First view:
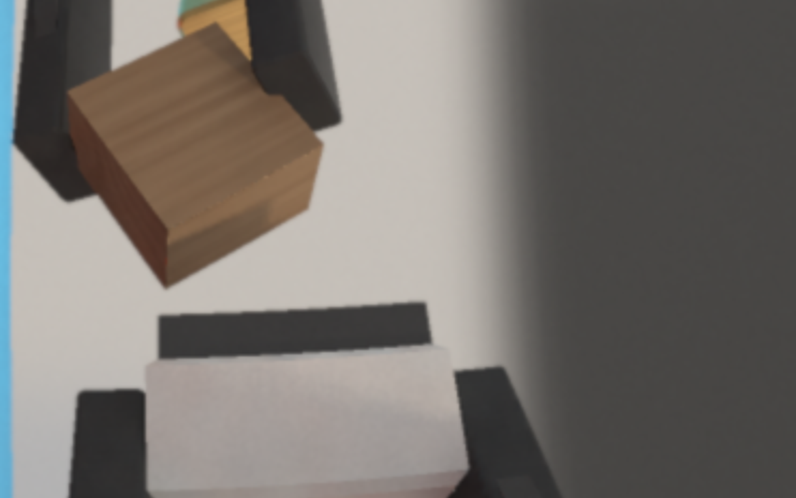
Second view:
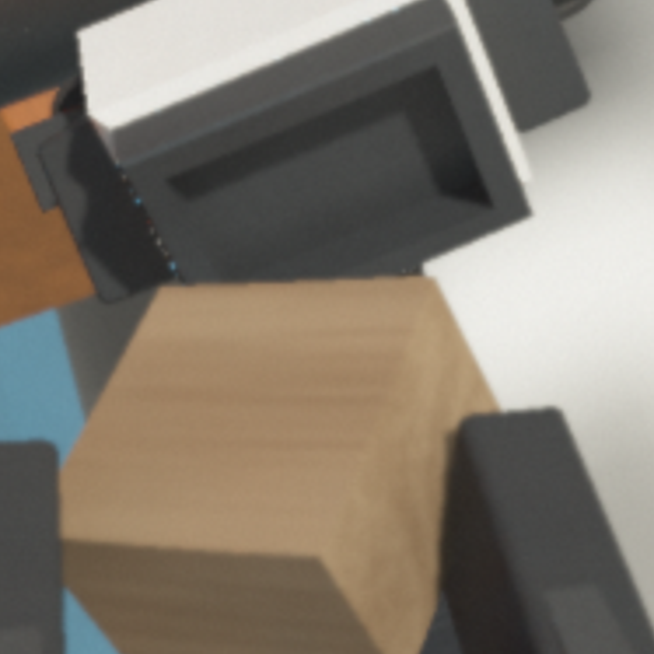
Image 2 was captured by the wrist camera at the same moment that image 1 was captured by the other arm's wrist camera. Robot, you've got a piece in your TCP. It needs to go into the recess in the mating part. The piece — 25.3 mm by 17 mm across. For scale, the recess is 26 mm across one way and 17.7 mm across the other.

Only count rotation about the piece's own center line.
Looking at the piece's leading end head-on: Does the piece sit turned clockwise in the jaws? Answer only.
yes
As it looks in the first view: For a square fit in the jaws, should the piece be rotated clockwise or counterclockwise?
counterclockwise
